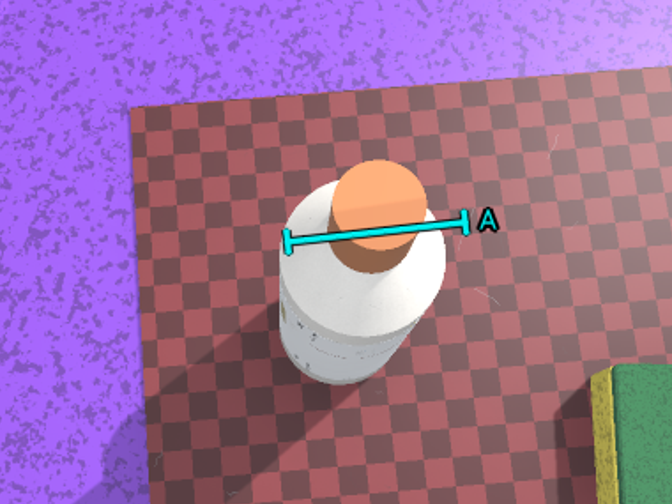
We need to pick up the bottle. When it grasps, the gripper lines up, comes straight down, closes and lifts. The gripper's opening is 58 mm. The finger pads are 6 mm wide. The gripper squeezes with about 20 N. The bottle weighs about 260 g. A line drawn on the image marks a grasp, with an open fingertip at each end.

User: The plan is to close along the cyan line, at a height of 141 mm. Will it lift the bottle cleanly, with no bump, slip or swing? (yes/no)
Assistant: yes
